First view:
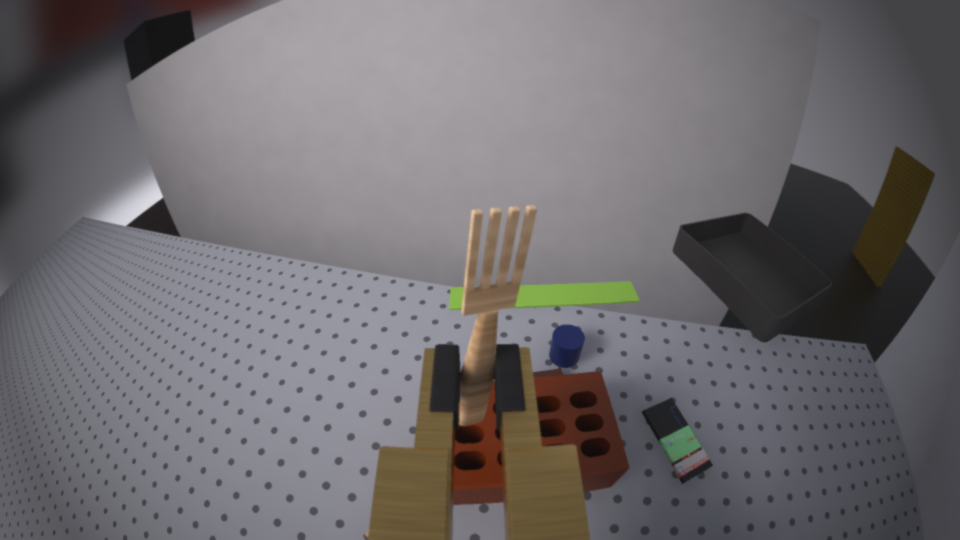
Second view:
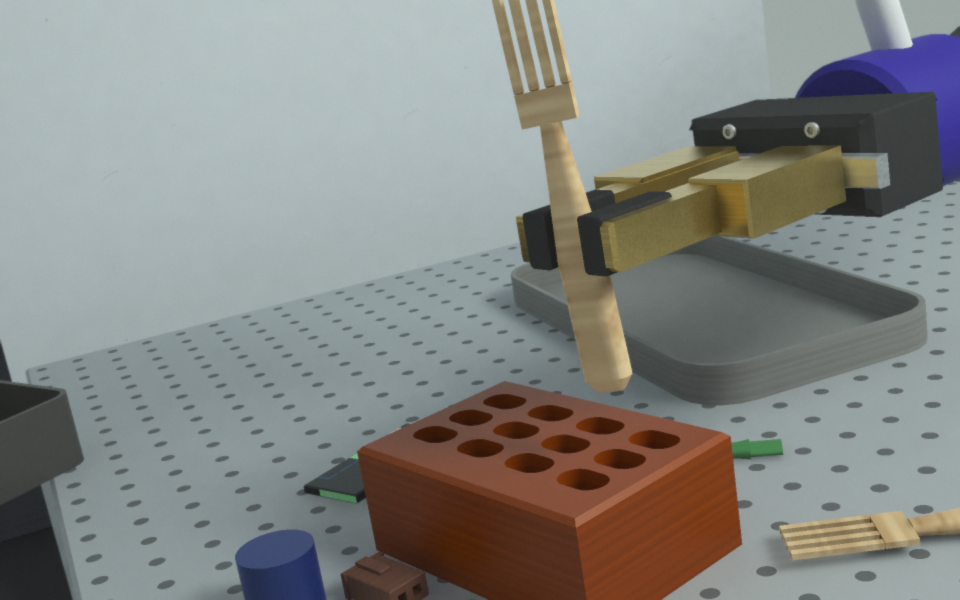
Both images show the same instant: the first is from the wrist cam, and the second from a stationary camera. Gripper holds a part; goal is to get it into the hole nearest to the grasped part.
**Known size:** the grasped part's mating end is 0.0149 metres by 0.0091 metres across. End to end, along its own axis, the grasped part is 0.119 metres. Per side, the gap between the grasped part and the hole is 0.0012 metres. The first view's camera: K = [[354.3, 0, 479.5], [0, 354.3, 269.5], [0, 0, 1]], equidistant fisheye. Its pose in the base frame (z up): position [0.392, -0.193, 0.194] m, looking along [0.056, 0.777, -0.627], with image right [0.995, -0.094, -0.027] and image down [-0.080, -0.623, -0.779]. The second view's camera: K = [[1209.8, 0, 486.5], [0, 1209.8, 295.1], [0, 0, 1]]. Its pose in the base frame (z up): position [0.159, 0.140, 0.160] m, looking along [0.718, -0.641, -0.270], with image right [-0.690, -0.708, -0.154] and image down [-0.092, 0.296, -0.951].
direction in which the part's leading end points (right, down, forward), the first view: [-0.10, 0.77, 0.62]

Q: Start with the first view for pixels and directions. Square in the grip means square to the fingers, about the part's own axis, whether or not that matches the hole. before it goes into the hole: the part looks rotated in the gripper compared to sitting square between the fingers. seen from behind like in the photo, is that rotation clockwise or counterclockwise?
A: counterclockwise

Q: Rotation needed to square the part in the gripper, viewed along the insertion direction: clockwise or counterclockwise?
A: Clockwise
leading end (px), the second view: [611, 389]
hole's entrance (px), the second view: [619, 458]

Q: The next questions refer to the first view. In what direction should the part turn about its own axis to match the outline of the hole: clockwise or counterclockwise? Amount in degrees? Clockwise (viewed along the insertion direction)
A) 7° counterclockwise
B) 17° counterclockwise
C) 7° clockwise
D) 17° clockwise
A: D

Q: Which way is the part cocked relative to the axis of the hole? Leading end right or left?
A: left

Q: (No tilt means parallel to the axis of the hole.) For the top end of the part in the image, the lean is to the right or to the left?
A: right
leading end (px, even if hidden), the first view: [469, 420]
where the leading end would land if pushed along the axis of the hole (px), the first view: [471, 437]
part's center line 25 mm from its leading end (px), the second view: [593, 308]
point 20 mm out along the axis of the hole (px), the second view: [611, 397]

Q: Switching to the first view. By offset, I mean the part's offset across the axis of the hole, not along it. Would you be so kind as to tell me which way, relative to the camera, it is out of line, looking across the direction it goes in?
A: Toward the camera

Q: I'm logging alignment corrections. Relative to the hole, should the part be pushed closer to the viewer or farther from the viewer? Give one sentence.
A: It should be pushed farther from the viewer.
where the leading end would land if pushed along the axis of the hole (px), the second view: [620, 455]
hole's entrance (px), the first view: [468, 434]
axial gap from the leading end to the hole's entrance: 21.7 mm

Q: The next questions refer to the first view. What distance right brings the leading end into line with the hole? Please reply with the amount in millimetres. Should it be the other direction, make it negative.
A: -1.1

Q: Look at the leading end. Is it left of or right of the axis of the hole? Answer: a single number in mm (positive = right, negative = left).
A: 1.1
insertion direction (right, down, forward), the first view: [0.03, 0.78, 0.63]

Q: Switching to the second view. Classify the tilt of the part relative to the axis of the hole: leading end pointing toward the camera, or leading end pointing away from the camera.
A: toward

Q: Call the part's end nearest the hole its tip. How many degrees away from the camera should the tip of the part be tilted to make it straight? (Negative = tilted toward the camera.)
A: 6°
